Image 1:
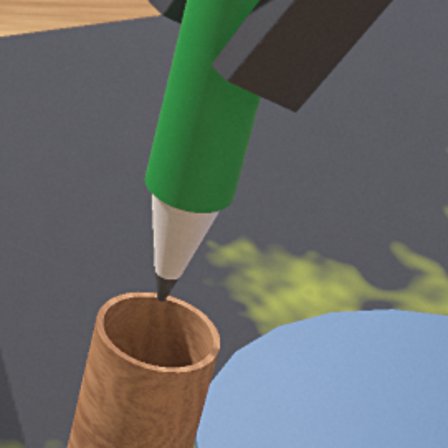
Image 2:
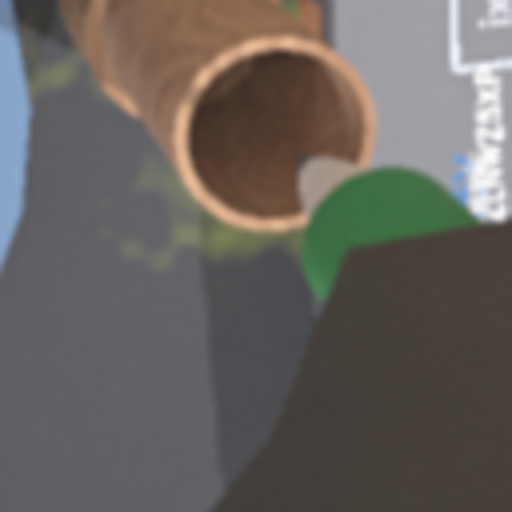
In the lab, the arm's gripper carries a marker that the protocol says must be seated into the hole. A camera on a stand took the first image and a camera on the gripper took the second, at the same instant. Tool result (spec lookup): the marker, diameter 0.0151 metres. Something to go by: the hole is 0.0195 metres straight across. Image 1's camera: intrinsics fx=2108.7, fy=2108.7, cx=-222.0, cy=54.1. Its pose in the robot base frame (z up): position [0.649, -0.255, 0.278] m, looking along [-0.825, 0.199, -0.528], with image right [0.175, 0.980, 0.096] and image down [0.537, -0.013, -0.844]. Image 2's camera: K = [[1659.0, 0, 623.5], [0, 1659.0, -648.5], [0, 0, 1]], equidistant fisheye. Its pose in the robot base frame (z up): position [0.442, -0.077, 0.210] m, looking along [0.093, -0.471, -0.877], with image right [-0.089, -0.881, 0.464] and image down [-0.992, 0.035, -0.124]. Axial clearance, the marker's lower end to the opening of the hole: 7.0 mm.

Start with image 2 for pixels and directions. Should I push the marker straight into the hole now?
Yes. It's lined up and straight, so guide it straight in.
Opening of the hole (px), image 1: x=158, y=331
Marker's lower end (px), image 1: x=161, y=298
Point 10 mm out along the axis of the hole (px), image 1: x=169, y=286
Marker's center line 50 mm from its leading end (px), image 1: x=221, y=58
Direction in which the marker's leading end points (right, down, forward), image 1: [-0.10, 0.84, 0.53]
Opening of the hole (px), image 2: x=277, y=135
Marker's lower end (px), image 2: x=303, y=159
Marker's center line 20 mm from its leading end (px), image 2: x=368, y=227
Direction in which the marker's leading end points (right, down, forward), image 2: [-0.46, 0.13, 0.88]
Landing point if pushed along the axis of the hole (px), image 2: x=283, y=138
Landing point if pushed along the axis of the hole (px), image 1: x=153, y=329
